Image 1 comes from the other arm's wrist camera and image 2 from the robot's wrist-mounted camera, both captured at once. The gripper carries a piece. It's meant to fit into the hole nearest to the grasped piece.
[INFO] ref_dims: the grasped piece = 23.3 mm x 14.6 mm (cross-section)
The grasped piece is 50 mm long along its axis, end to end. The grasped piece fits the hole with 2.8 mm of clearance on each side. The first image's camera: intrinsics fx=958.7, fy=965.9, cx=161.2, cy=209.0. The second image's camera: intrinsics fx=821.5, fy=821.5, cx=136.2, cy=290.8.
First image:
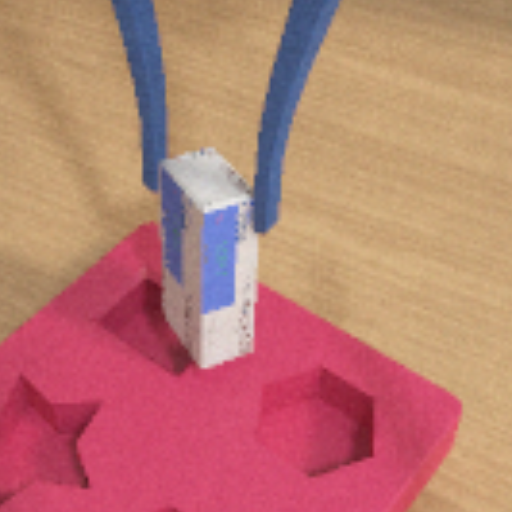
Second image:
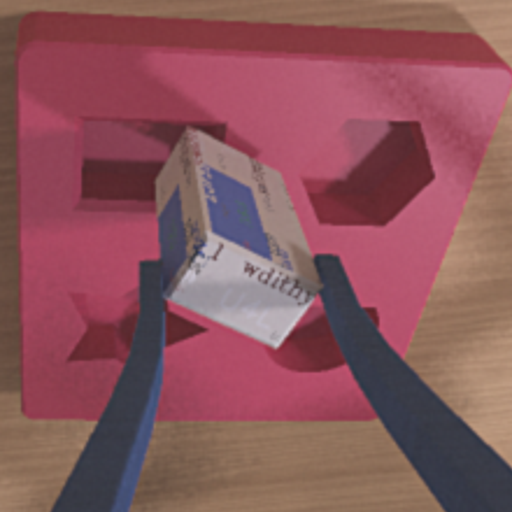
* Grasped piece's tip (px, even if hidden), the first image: (206,334)
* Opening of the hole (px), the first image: (160,318)
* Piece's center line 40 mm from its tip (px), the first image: (208,209)
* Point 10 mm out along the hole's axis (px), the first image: (158,294)
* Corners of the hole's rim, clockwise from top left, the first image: (96,315), (145,272), (225,321), (176,369)
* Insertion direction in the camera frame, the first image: [0.06, 0.72, 0.69]
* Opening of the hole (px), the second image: (147,168)
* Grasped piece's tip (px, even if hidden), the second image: (217,175)
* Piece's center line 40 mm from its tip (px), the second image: (236,266)
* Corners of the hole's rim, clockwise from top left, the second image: (83,125), (217,130), (205,207), (80,203)
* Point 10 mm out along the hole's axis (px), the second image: (150,192)
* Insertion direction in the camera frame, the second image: [-0.06, -0.64, 0.76]
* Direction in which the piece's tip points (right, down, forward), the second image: [0.00, -0.53, 0.85]
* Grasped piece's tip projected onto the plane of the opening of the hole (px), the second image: (214,166)
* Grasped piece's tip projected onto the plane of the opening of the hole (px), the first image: (206,344)
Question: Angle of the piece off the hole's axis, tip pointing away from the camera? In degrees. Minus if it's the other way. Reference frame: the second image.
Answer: 9
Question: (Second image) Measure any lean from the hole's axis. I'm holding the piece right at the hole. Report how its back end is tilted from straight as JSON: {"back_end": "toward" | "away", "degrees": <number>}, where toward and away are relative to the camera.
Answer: {"back_end": "toward", "degrees": 9}
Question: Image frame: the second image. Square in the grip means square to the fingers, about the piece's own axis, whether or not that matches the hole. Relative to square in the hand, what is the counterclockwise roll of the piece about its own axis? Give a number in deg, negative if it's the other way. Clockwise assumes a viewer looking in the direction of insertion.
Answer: -30
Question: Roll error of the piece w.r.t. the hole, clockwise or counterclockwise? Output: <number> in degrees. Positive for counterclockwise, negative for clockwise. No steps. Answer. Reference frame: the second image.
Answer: -24
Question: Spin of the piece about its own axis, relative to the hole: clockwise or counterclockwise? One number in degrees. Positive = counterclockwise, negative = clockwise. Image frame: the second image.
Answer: -24
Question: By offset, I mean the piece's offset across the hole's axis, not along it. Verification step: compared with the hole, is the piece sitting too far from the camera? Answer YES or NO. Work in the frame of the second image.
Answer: YES
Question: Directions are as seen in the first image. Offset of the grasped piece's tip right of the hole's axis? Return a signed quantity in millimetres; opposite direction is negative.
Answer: 11.9
